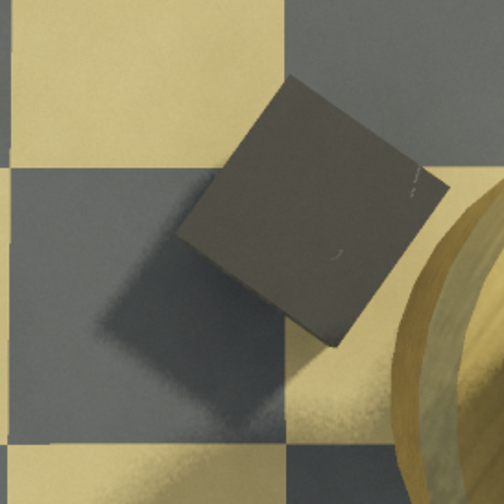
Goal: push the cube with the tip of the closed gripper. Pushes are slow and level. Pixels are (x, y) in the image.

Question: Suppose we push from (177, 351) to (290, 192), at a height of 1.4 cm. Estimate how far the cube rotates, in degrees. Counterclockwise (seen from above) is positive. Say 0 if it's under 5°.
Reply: -32
